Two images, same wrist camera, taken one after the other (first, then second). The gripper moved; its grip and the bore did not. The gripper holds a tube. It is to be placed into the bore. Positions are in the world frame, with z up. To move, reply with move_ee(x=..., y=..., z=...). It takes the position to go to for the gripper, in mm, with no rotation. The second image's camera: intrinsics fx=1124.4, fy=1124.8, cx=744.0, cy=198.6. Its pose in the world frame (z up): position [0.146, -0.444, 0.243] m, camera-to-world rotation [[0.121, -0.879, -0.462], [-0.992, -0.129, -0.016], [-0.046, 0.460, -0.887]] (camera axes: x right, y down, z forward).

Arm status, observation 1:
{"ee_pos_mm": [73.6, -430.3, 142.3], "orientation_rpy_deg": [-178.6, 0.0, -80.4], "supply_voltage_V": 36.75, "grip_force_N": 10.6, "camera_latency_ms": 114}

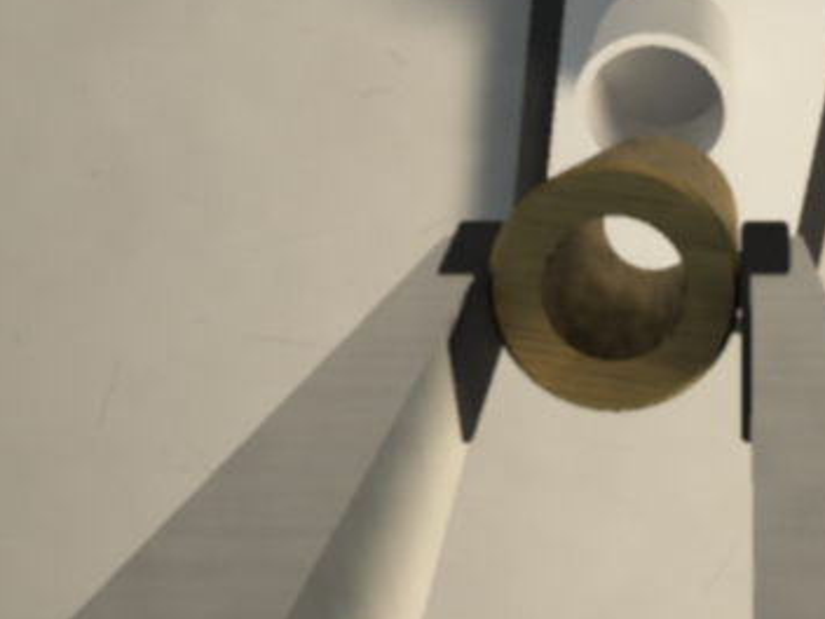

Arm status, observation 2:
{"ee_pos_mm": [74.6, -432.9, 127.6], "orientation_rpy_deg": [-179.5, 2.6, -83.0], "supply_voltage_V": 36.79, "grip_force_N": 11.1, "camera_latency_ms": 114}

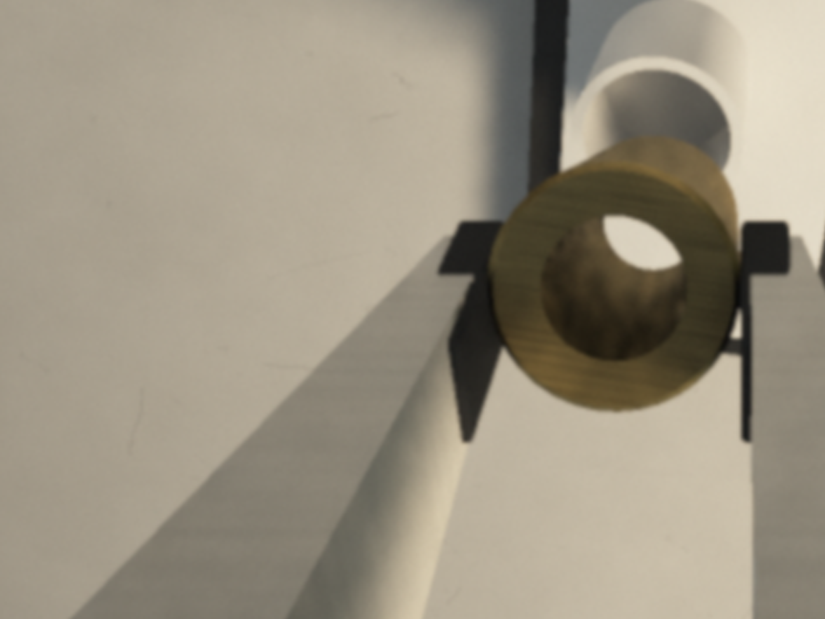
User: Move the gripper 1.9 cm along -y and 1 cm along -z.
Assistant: move_ee(x=74.6, y=-451.9, z=117.6)

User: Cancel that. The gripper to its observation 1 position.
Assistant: move_ee(x=73.6, y=-430.3, z=142.3)
